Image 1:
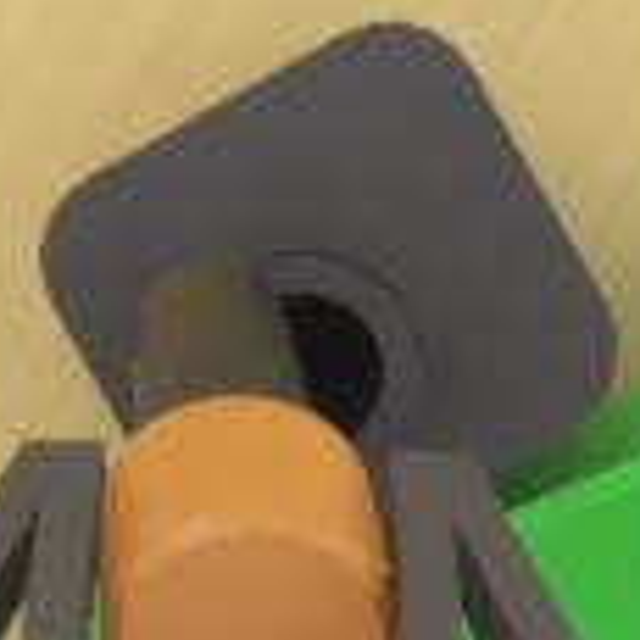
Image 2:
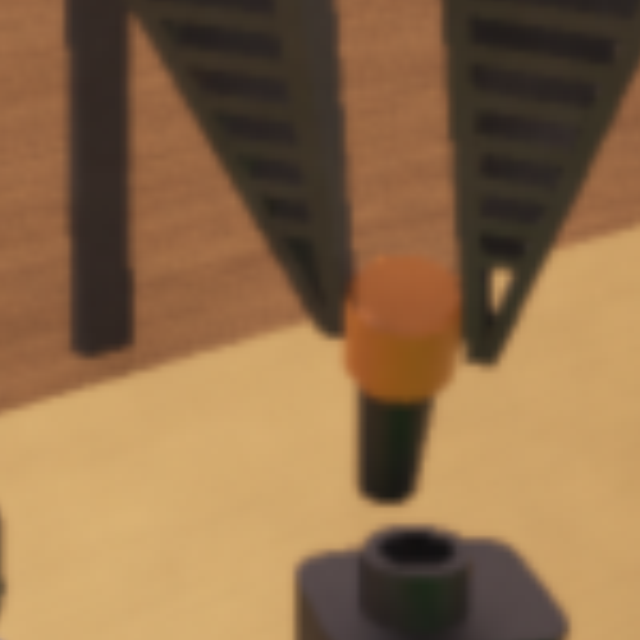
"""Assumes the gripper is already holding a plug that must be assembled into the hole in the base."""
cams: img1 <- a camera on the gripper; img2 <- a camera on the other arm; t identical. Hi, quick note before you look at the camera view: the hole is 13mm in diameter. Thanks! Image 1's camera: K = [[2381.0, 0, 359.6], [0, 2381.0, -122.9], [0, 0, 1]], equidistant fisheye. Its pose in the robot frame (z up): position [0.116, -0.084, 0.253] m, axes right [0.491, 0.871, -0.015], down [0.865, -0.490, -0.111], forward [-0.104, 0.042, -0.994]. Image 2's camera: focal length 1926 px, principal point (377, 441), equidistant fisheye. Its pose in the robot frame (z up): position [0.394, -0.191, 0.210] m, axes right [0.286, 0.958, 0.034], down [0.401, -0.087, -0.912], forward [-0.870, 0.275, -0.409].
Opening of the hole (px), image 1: (302, 373)
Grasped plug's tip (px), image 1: (211, 322)
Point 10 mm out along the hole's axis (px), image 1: (296, 386)
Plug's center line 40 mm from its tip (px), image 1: (247, 615)
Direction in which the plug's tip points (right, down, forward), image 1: [-0.11, -0.27, 0.96]
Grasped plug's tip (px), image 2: (386, 481)
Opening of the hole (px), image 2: (416, 549)
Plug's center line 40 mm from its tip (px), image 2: (405, 305)
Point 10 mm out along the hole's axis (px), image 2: (419, 494)
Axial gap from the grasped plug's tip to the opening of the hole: 9.2 mm
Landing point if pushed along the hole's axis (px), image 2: (384, 531)
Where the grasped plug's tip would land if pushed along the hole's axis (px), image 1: (220, 313)
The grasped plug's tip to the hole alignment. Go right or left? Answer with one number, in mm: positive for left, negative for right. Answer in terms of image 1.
-6.5
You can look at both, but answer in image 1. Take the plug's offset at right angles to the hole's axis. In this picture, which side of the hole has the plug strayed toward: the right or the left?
It has strayed toward the left.
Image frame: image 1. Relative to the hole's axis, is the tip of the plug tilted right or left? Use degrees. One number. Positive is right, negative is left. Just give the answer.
-7.1
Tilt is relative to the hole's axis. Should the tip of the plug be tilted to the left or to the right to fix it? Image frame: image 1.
The tip should be tilted to the right.
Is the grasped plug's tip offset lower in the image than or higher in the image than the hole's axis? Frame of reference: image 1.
Higher
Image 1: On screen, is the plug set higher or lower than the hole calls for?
higher
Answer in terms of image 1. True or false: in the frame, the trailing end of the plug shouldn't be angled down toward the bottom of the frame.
True
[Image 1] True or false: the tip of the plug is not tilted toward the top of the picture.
False
